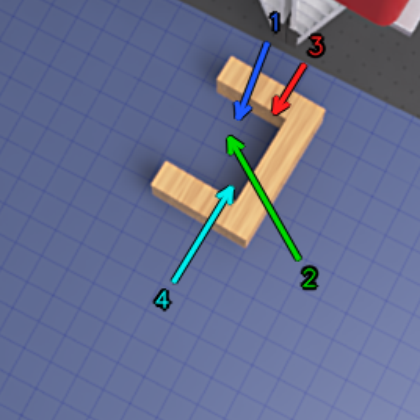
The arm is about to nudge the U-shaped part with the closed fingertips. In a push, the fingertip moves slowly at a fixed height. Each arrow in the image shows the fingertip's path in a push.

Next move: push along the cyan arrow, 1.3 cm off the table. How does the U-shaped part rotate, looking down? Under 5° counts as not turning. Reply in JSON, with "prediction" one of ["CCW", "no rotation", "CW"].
{"prediction": "no rotation"}
